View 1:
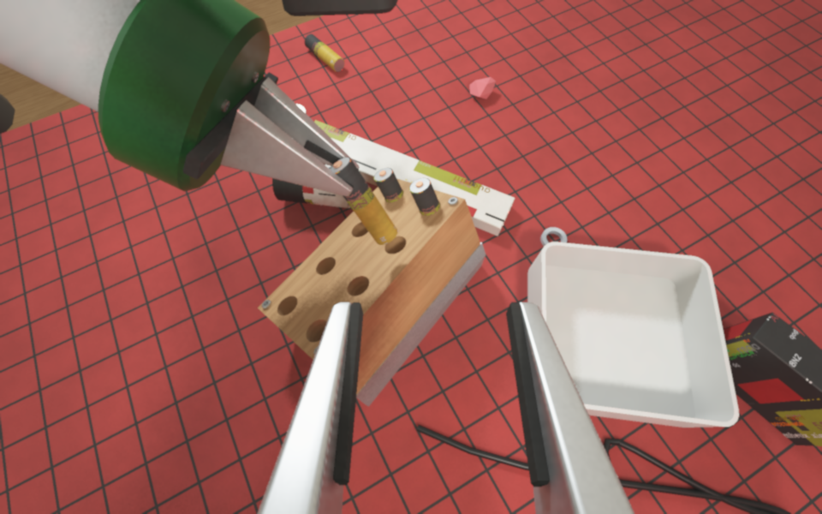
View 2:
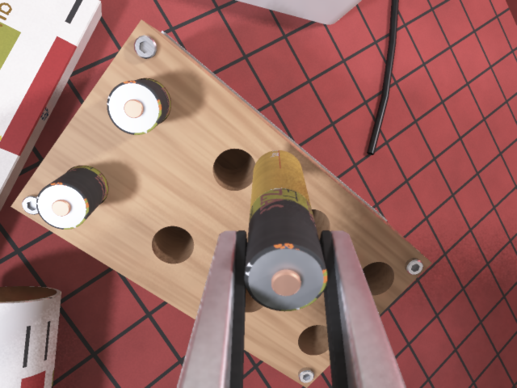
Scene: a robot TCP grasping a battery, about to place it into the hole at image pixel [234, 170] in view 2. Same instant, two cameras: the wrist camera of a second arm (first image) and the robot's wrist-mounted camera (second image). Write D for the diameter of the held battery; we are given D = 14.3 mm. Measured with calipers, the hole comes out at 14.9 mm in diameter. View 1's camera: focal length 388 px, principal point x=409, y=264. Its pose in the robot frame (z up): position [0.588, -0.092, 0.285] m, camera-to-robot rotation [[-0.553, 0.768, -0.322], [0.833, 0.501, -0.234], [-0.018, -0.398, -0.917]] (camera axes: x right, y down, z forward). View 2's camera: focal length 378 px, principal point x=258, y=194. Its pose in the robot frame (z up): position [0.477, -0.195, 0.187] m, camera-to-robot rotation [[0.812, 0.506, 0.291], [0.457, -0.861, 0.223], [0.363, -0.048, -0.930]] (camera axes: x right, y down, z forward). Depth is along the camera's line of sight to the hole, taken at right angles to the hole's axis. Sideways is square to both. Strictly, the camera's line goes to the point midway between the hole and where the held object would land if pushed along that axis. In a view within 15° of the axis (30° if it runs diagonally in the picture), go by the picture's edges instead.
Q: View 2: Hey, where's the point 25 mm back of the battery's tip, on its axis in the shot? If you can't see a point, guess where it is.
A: x=280, y=212

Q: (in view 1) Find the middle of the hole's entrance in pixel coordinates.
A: x=395, y=245

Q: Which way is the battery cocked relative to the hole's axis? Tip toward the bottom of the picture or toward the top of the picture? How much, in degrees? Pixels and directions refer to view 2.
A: 7° up

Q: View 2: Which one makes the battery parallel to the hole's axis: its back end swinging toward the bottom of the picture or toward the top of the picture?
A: Up

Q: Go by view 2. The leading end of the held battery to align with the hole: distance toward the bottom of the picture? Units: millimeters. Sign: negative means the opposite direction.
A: 3.9

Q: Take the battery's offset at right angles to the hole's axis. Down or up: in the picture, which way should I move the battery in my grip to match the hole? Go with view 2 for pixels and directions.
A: down

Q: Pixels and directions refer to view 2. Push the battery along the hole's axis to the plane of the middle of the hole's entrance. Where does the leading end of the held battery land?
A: x=269, y=158

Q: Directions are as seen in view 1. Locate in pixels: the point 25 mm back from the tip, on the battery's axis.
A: x=364, y=203

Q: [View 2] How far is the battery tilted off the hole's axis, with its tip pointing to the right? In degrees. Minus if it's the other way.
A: 7

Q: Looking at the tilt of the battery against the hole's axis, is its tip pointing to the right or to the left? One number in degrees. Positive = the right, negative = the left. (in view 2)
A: 7

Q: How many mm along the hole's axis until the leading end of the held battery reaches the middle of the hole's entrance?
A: 19.9 mm

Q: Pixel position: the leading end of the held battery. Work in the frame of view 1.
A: x=387, y=236

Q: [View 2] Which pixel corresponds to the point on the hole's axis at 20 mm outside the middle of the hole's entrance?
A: x=237, y=187

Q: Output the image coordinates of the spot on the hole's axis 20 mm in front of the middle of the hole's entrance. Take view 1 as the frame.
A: x=382, y=223

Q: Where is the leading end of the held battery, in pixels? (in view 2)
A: x=277, y=173

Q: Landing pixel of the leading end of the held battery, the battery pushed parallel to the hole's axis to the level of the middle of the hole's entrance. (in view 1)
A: x=400, y=257
